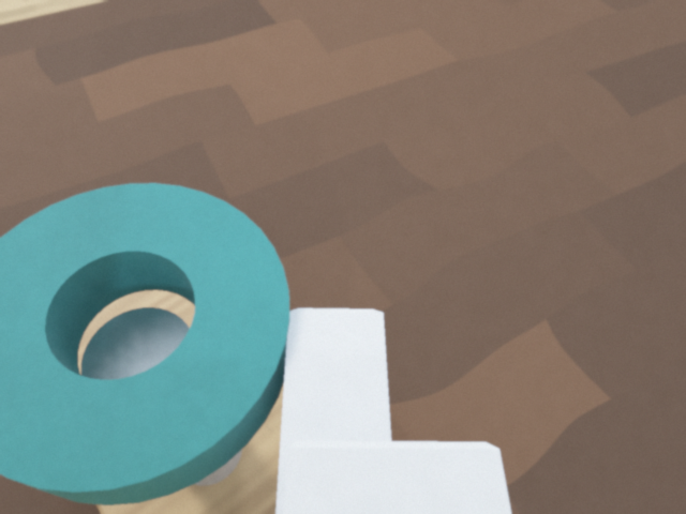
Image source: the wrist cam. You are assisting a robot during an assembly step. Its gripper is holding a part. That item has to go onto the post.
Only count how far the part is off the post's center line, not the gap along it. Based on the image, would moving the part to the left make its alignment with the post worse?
No
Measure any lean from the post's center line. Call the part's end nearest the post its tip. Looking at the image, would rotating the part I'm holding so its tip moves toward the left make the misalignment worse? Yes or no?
Yes
